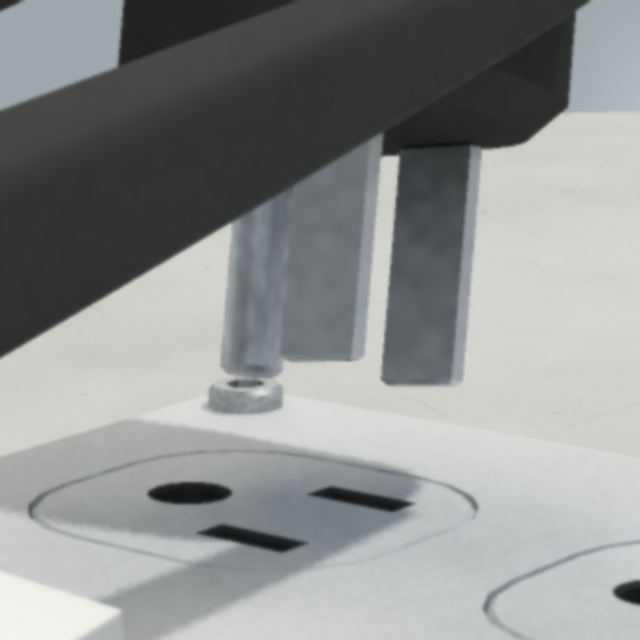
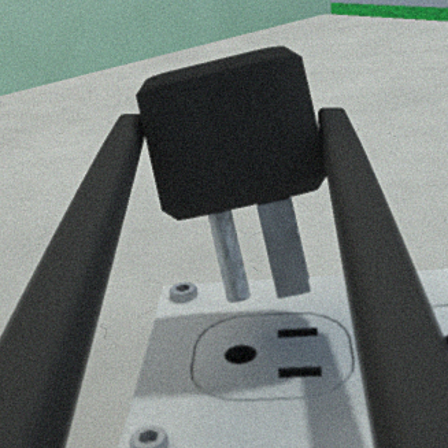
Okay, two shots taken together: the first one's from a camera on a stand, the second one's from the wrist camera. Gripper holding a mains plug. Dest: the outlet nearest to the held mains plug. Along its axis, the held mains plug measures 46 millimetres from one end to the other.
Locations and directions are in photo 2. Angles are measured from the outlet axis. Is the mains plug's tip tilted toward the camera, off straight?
Yes.
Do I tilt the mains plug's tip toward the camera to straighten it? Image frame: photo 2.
No.
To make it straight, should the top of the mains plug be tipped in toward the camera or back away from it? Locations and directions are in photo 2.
It should be tipped 19 degrees in toward the camera.
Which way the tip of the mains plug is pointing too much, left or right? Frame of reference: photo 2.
It points too much to the right.
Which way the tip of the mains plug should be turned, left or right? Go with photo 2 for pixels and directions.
It should be turned to the left.
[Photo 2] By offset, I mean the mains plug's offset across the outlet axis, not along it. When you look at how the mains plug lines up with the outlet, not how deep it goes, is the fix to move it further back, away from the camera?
No
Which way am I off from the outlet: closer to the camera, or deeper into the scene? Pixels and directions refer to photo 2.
Deeper into the scene.
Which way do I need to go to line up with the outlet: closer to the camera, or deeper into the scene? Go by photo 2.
Closer to the camera.
